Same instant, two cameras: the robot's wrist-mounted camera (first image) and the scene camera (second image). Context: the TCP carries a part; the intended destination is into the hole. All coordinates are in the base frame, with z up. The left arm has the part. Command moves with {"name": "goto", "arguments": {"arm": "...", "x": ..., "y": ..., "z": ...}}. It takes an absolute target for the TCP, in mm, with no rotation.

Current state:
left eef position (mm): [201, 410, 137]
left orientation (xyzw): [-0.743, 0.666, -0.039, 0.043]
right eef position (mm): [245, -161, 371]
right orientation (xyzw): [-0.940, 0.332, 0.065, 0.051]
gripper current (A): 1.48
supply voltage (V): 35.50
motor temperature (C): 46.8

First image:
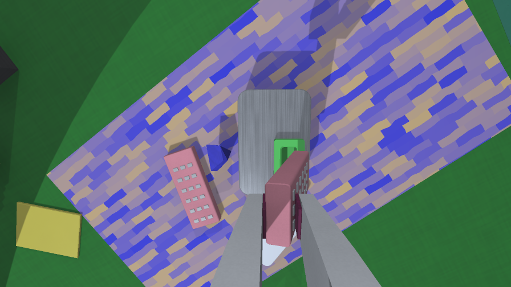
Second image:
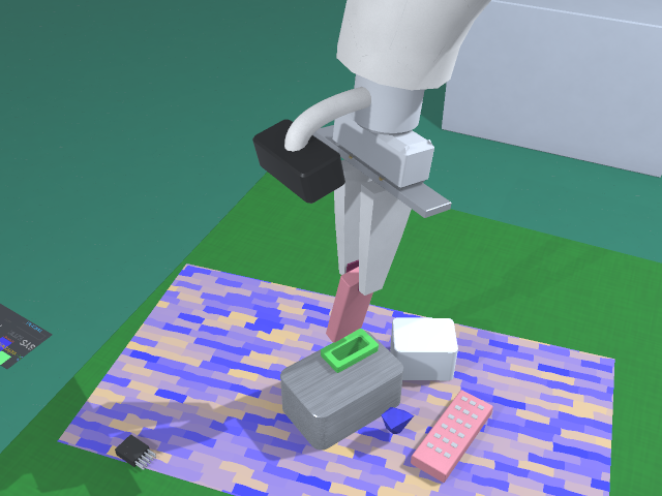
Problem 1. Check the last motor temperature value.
46.8 C

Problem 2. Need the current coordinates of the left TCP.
[201, 410, 137]

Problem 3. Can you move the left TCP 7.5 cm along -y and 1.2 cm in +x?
{"name": "goto", "arguments": {"arm": "left", "x": 213, "y": 335, "z": 137}}
